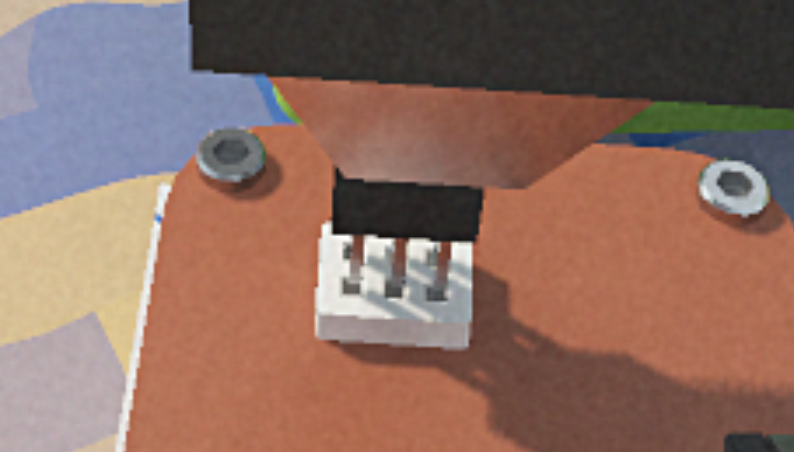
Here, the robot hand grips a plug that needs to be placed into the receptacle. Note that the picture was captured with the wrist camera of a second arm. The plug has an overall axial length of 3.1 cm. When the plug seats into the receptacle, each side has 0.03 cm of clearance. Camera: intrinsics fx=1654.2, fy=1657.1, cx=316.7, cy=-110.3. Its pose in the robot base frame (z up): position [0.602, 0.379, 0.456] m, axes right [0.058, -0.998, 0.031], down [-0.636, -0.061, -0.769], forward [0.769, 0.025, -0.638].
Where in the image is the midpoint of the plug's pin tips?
(398, 263)
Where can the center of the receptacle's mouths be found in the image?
(395, 271)
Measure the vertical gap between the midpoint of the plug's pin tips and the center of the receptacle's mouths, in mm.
1.1 mm
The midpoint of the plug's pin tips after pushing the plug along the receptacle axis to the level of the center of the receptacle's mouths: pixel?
(397, 272)
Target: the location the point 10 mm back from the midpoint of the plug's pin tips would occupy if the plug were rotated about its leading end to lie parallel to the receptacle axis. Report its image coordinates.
(405, 185)
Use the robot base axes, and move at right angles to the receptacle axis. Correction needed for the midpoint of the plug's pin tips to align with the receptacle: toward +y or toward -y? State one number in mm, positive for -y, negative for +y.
-0.2
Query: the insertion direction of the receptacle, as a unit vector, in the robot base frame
[0.00, 0.00, -1.00]
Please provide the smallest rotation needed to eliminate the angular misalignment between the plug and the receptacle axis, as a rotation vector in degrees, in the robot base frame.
[0, 0, 0]
